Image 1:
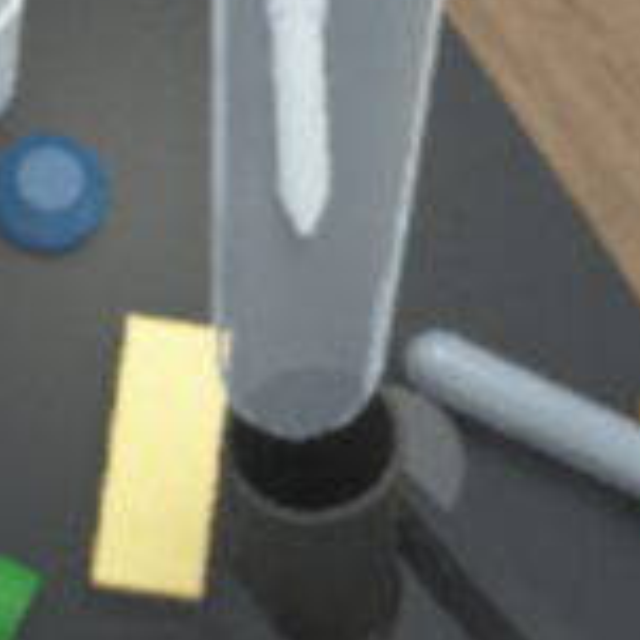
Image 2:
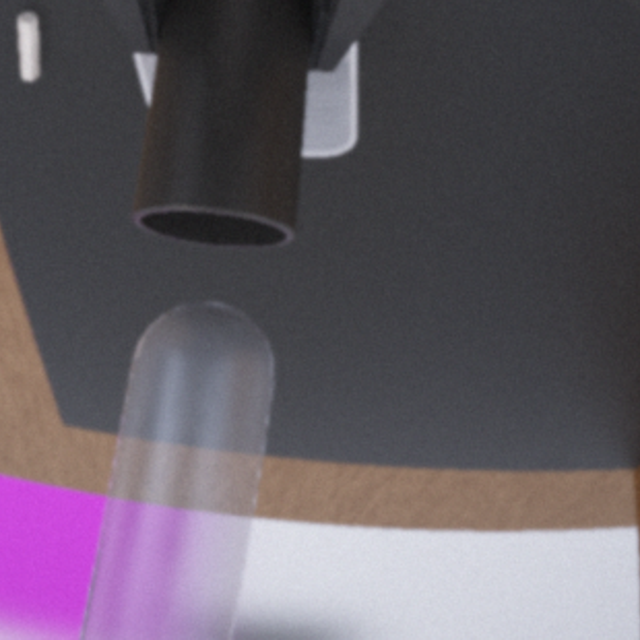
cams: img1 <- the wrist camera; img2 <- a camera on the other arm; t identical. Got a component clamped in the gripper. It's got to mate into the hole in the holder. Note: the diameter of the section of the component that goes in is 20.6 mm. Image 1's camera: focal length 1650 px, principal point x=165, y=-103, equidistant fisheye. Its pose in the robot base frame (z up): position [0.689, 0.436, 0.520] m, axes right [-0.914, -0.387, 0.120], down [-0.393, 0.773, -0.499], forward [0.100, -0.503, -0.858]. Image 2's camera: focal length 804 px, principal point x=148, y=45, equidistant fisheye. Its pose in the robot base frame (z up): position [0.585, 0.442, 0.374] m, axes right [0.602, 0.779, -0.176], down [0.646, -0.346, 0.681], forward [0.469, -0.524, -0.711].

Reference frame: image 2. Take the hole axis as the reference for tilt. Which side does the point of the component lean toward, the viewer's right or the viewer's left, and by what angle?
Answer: The viewer's right, 1.5°

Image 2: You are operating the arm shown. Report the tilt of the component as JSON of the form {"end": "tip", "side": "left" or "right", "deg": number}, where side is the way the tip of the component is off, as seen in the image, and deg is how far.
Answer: {"end": "tip", "side": "right", "deg": 1.5}

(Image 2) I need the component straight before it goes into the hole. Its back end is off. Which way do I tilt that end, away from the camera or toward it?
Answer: Away from the camera.

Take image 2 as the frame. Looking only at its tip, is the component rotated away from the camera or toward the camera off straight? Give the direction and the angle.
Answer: Away from the camera, 4.0°

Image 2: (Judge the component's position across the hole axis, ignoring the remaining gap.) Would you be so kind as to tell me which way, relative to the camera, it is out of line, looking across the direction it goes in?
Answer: Away from the camera

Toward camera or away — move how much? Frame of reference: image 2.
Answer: 2 mm toward the camera.
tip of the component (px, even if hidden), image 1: x=294, y=391
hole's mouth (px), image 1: x=312, y=437
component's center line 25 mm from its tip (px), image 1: x=303, y=289
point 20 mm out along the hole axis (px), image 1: x=311, y=359
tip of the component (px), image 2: x=213, y=305
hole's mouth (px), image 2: x=213, y=230
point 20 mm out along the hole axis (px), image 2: x=196, y=362
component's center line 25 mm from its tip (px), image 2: x=186, y=470
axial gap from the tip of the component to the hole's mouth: 11 mm
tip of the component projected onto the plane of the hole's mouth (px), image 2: x=222, y=234
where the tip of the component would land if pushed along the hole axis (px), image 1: x=295, y=432

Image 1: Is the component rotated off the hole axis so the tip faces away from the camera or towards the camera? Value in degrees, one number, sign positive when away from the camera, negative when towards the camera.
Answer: 2.6

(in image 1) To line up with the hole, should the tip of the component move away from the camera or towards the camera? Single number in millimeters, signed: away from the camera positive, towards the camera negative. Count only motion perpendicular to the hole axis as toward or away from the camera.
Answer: -1
